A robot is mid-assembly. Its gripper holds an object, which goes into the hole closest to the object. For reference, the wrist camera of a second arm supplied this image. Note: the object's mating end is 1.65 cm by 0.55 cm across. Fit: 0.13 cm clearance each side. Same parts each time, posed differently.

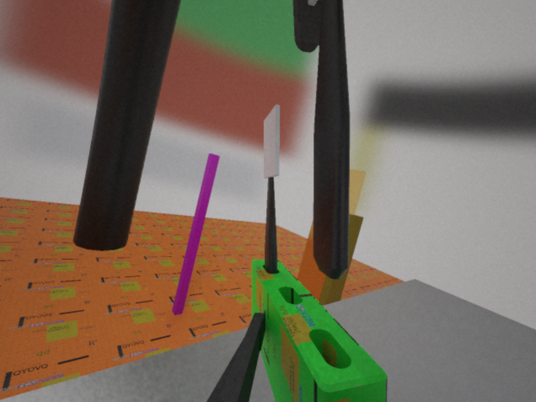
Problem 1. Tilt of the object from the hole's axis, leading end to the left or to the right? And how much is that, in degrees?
0 degrees

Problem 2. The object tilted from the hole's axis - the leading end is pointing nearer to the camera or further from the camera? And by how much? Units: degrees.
0 degrees

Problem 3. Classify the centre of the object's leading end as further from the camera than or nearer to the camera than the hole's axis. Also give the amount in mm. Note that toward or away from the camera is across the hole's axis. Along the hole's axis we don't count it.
nearer, 1 mm

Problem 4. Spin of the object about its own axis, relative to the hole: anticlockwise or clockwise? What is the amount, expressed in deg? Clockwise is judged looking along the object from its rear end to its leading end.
0 degrees

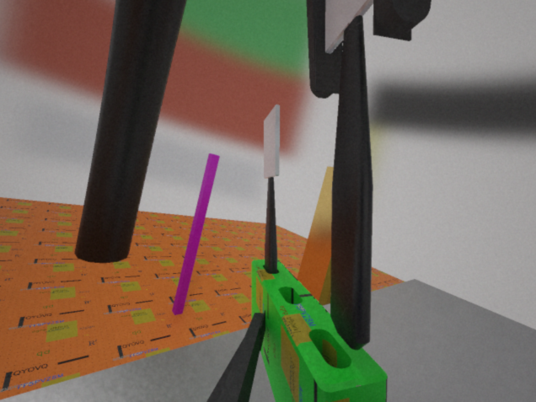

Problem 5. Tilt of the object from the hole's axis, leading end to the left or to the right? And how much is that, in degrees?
0 degrees

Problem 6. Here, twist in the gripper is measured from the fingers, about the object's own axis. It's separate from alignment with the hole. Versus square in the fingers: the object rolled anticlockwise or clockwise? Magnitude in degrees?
0 degrees

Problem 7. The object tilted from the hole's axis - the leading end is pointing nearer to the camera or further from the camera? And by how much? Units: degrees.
0 degrees

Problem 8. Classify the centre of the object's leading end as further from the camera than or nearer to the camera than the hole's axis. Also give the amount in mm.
nearer, 2 mm

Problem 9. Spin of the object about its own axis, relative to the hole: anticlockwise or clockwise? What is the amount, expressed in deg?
0 degrees

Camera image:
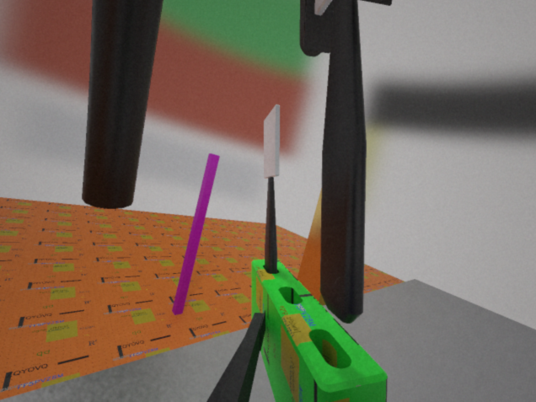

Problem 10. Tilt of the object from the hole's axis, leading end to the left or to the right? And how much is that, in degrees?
0 degrees

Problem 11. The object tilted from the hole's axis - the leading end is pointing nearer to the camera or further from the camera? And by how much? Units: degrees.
nearer, 1 degree

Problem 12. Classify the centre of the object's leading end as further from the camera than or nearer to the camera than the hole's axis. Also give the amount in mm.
nearer, 8 mm

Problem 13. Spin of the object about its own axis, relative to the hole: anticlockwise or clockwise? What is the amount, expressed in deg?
anticlockwise, 3 degrees

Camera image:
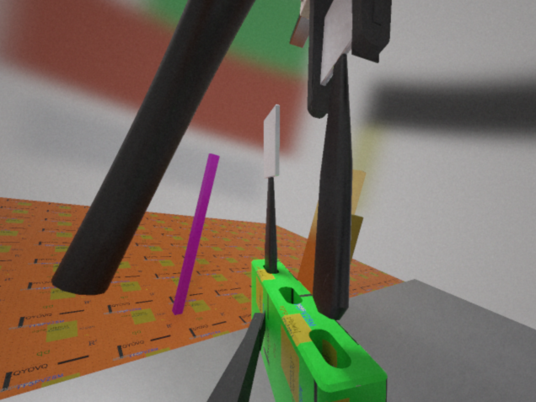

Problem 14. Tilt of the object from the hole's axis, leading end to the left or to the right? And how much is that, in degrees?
left, 2 degrees

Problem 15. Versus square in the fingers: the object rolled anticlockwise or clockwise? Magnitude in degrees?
0 degrees

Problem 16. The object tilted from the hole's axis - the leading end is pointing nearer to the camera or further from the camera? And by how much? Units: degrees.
nearer, 17 degrees

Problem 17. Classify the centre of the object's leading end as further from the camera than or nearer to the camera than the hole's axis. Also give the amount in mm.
nearer, 4 mm

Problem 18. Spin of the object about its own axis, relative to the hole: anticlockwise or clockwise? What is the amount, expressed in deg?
0 degrees

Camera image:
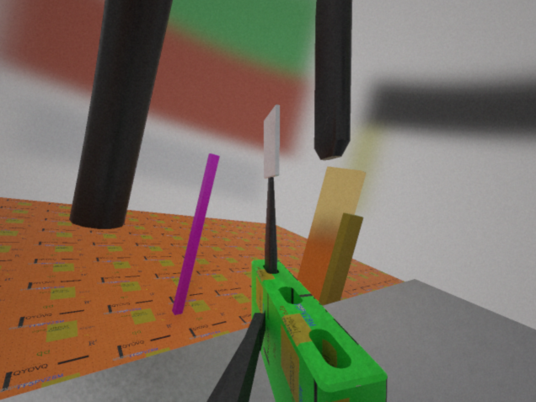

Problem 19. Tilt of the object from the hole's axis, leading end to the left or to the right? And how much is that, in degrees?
0 degrees

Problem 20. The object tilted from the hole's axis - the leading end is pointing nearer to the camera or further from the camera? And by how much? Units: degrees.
0 degrees

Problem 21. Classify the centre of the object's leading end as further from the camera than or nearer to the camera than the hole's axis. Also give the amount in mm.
0 mm

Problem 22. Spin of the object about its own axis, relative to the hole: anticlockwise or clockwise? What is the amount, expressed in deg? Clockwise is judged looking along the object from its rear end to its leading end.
0 degrees

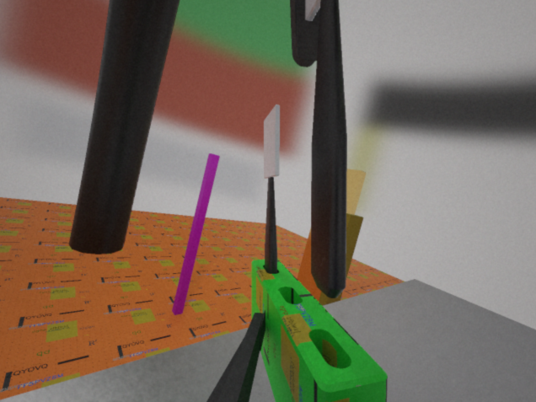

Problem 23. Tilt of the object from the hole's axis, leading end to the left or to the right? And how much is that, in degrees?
0 degrees

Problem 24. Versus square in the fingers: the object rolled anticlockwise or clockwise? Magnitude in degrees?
0 degrees

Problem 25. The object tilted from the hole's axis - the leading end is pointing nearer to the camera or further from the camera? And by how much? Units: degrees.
0 degrees

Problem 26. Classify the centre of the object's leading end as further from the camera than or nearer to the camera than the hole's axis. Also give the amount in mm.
0 mm

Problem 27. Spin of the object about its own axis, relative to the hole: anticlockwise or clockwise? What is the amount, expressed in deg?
0 degrees

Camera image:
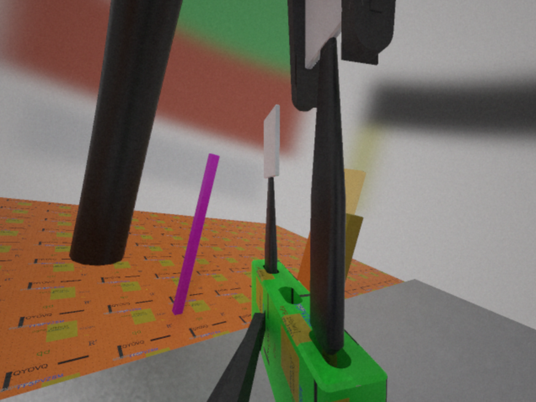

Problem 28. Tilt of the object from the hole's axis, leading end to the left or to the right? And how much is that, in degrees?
0 degrees

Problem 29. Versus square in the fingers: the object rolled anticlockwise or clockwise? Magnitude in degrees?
0 degrees

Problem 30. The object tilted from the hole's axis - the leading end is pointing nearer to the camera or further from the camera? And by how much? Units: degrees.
0 degrees

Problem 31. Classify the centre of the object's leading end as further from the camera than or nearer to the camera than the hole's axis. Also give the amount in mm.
nearer, 1 mm

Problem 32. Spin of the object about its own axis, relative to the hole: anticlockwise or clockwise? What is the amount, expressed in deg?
0 degrees
